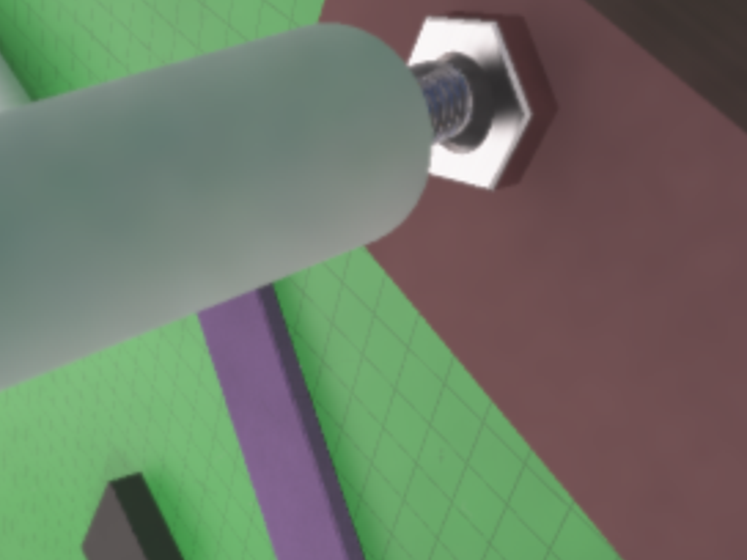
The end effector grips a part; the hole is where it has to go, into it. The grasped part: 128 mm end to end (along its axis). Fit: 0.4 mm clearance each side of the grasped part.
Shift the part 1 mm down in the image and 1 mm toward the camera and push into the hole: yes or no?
No. Tilt the part's rear end 3° up in the image and 20° away from the camera, pivoting on its tip. Then make that move, and push it straight in.
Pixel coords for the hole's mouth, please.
[456, 103]
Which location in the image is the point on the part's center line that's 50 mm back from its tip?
[146, 199]
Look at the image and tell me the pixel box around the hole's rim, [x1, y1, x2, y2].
[425, 57, 489, 148]
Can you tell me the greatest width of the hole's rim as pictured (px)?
91 px
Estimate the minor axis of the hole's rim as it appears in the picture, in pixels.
63 px
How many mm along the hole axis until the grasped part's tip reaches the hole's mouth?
2 mm
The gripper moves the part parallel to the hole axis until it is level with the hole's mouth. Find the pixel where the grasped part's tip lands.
[448, 98]
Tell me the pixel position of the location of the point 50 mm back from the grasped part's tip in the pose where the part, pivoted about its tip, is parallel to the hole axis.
[46, 191]
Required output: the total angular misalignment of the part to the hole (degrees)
21°
